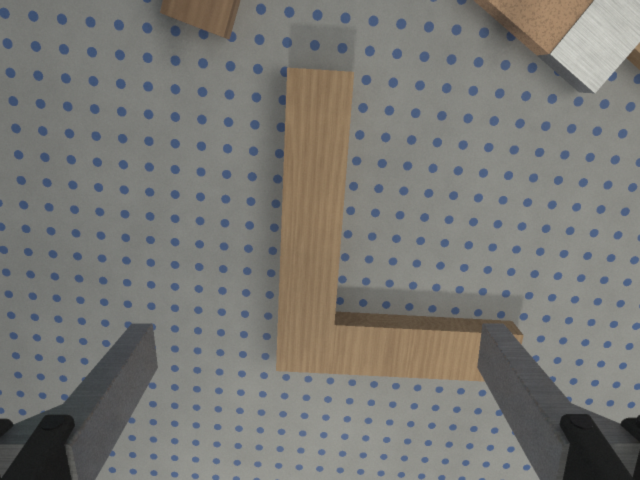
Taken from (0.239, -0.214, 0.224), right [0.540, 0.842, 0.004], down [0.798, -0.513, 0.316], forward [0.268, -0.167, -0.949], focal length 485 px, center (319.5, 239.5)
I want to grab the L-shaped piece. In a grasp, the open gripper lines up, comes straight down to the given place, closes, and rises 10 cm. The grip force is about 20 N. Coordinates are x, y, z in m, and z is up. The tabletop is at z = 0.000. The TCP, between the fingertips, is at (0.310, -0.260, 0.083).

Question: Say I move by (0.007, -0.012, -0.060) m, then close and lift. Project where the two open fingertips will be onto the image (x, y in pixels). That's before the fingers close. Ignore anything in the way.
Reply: (185, 300) and (420, 300)

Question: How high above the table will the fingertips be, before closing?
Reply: 0.022 m

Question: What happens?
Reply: The fingers miss it, and close on air.

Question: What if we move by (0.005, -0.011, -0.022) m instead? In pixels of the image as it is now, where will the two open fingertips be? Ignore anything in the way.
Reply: (158, 340) and (440, 340)

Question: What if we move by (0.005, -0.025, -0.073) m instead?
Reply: (169, 298) and (390, 298)
